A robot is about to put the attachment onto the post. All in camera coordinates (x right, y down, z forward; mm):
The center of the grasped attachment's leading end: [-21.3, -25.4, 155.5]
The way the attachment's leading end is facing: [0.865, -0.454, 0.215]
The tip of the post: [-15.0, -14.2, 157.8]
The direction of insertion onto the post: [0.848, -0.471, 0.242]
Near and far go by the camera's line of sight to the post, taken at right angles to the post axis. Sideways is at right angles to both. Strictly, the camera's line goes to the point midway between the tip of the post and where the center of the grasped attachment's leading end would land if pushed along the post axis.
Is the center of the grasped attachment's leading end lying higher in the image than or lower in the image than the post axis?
Higher

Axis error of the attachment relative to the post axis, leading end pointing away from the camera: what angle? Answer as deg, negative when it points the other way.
-2

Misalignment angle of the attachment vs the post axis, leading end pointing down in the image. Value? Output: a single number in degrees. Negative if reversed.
1
